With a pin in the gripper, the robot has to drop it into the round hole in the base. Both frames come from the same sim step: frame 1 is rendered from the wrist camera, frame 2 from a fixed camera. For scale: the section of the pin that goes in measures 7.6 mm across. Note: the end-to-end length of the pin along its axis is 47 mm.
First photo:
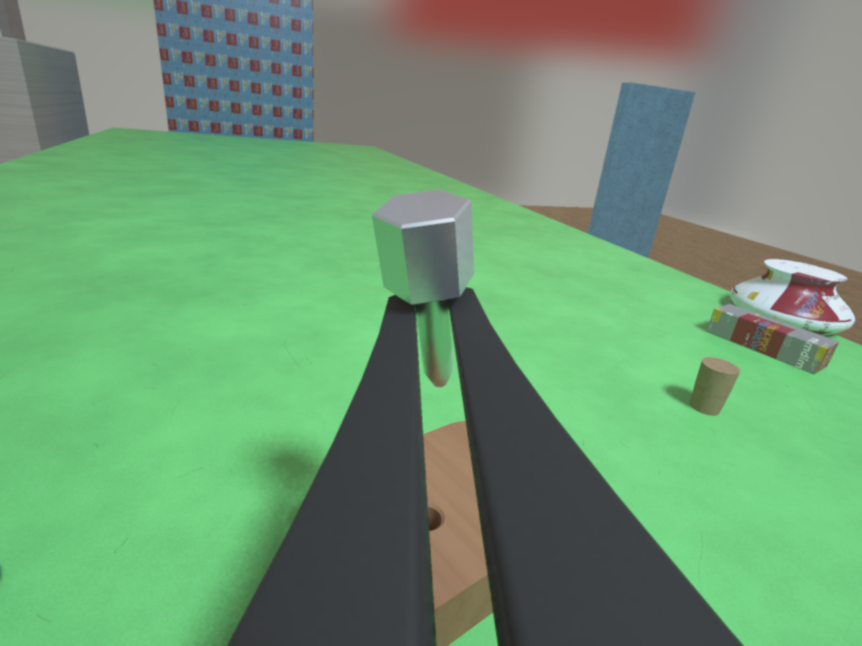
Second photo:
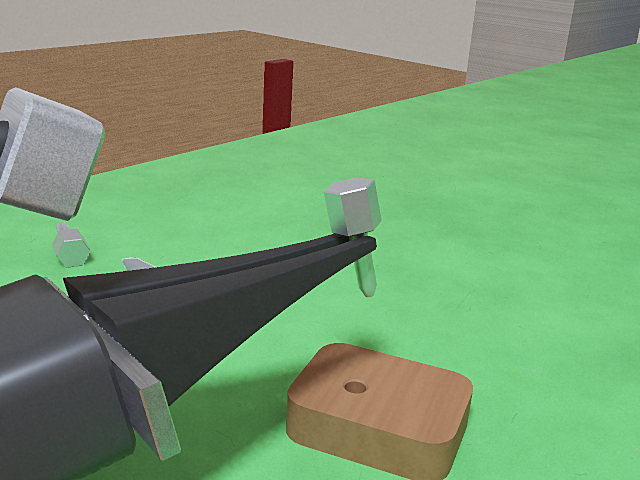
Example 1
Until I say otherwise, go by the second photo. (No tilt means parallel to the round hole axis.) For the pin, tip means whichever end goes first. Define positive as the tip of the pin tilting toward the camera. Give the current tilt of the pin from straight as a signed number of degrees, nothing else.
2
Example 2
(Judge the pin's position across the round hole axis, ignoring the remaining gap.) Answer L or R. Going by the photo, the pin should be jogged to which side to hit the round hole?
L
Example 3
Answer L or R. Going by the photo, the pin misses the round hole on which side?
R
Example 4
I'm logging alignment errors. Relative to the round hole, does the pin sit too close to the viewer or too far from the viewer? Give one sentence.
It sits too far from the viewer.
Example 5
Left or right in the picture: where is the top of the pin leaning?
Left
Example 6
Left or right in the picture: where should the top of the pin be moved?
Right
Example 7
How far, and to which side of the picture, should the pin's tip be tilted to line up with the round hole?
15° to the left
